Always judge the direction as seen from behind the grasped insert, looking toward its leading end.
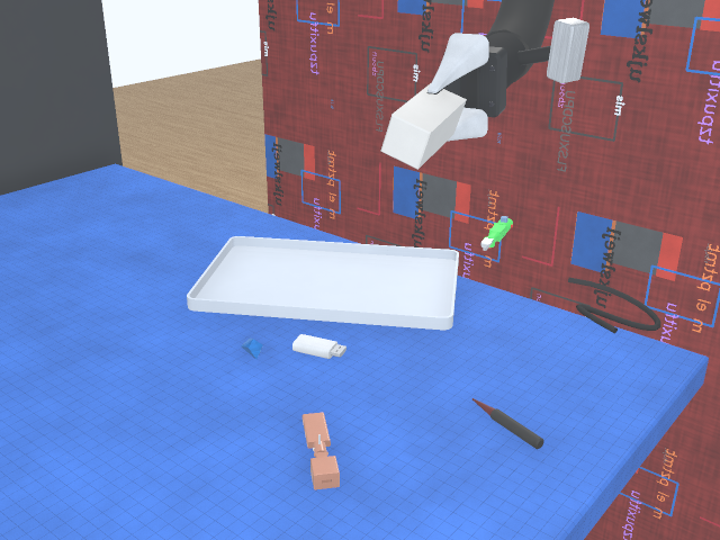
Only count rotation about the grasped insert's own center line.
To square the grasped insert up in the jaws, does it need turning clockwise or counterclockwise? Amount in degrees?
20 degrees clockwise
